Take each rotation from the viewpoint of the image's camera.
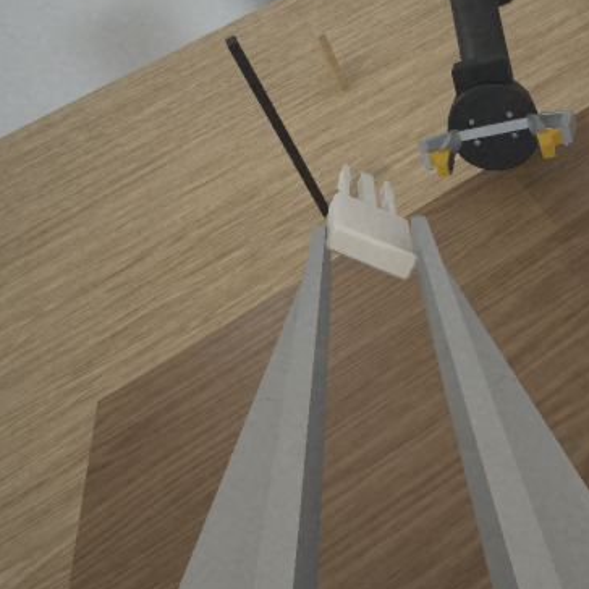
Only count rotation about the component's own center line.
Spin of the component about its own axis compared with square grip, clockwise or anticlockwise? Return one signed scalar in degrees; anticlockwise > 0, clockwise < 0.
-29
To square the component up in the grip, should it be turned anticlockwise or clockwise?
Anticlockwise
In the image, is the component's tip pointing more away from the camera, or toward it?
Away
